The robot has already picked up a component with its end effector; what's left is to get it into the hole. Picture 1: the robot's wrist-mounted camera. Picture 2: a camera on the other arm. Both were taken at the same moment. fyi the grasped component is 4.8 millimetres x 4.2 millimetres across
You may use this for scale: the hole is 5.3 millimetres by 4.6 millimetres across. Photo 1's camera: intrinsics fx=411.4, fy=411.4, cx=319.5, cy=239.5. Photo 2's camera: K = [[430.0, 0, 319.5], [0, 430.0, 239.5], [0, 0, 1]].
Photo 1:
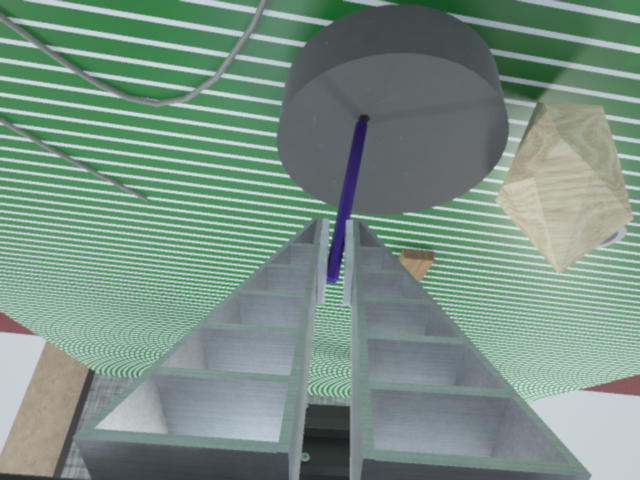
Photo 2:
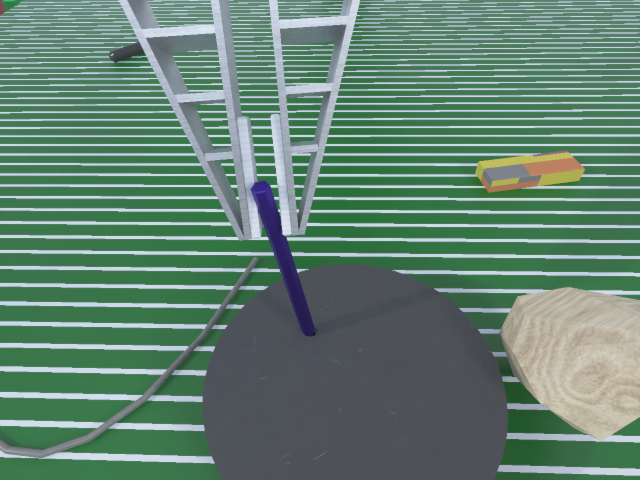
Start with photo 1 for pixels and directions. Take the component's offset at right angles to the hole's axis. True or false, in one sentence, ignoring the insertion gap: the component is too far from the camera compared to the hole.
True, it is too far from the camera.
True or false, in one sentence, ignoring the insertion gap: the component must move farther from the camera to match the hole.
False, it must not move farther from the camera.
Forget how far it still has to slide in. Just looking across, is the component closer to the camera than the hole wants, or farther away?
farther away
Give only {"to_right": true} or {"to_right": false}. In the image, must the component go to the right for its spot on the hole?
{"to_right": true}
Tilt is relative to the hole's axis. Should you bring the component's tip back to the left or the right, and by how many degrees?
The left, 7°
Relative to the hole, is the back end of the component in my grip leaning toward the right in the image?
No
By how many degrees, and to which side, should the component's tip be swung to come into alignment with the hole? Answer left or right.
7 degrees, left
